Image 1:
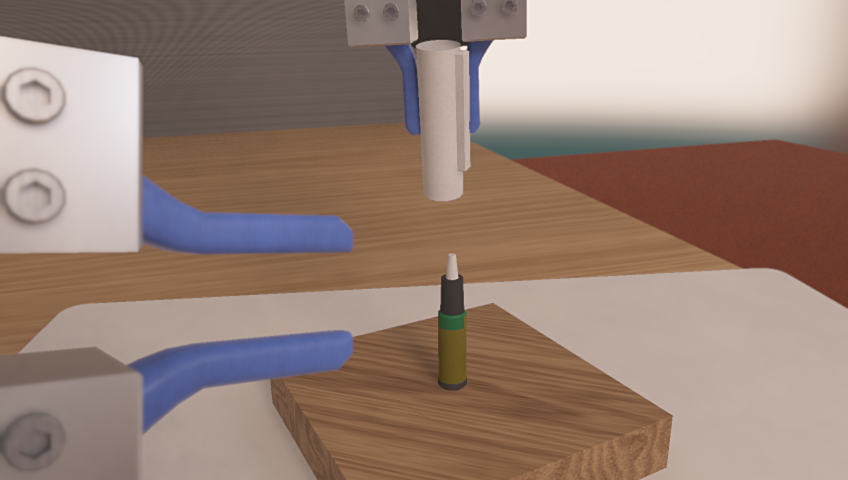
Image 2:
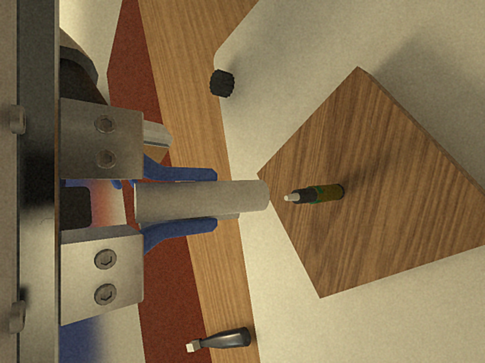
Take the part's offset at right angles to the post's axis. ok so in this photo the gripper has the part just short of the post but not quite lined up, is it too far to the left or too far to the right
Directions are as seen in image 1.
too far to the left
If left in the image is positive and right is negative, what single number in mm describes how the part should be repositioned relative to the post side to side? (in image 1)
-2.6 mm
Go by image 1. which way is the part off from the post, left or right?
left
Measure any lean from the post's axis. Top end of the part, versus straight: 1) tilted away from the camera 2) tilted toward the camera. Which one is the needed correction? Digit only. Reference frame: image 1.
1
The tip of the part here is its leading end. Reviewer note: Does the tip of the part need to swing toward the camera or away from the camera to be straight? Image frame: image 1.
The tip needs to swing 12° toward the camera.
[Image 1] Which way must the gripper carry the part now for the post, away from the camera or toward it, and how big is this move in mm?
Toward the camera, 3.6 mm.
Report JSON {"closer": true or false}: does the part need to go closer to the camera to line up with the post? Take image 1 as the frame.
{"closer": true}
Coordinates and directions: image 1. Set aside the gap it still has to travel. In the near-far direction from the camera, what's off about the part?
It's too far from the camera.
